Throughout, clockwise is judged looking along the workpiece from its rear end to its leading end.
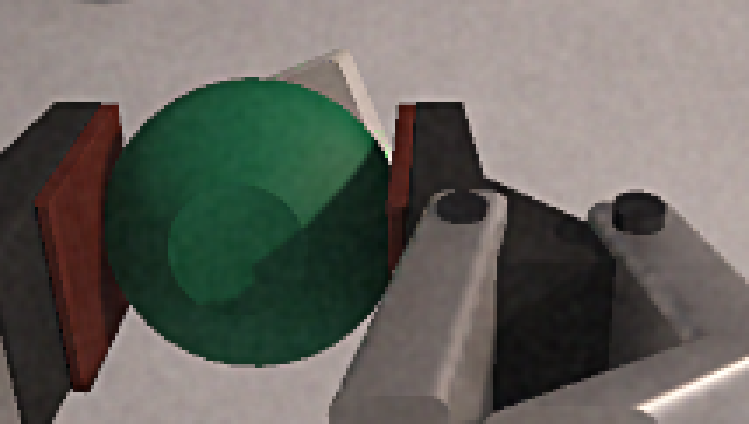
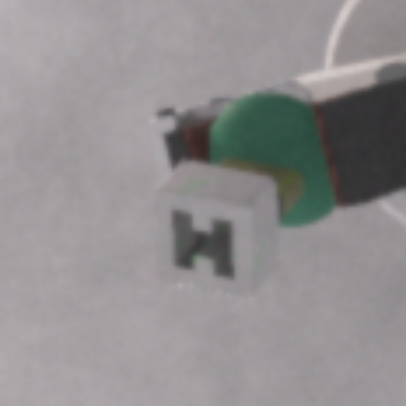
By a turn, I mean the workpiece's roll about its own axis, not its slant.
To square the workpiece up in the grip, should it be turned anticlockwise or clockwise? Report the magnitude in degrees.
Clockwise, 22°
